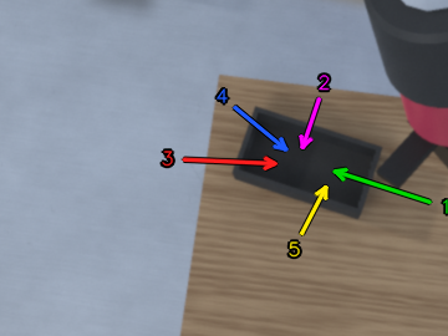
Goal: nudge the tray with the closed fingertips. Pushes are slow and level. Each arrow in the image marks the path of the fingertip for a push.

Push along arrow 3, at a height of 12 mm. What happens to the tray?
It slides along with almost no turn.

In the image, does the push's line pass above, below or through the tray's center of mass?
Through it

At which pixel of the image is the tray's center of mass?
(307, 164)

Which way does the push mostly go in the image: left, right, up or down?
right

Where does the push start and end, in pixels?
From (184, 159) to (275, 163)
